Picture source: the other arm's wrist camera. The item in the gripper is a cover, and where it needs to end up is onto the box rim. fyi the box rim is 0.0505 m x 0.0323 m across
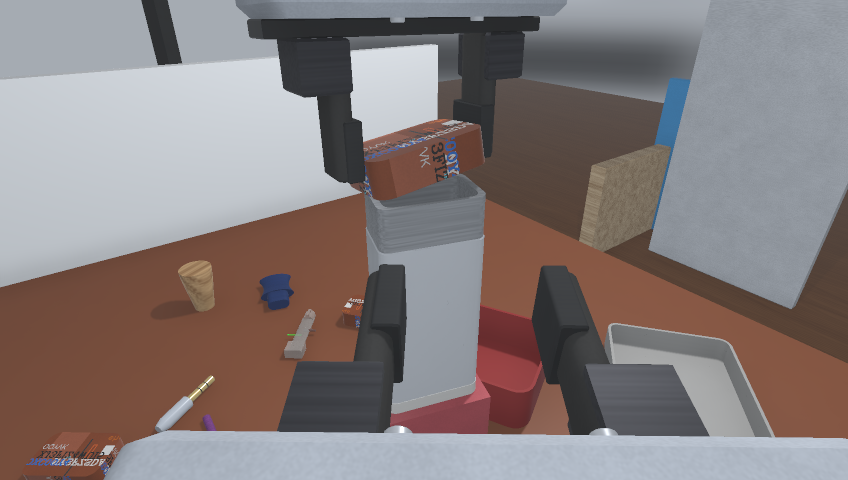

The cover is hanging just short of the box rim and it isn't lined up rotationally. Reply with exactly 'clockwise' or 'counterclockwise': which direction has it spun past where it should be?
counterclockwise

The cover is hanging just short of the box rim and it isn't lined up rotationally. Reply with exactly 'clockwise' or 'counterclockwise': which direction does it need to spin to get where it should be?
clockwise

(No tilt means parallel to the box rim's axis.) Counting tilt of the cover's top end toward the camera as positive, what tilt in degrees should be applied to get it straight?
1.5°

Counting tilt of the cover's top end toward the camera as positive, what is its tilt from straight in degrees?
-1.5°

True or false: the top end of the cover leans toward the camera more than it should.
False

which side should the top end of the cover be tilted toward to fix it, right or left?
right

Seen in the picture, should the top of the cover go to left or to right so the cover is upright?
right

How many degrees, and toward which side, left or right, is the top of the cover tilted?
9.4 degrees, left

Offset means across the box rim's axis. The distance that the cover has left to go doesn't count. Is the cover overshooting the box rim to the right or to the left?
left

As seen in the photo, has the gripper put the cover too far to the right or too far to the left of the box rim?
It has put it too far to the left.

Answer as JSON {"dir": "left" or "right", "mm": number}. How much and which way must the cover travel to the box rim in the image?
{"dir": "right", "mm": 2.9}
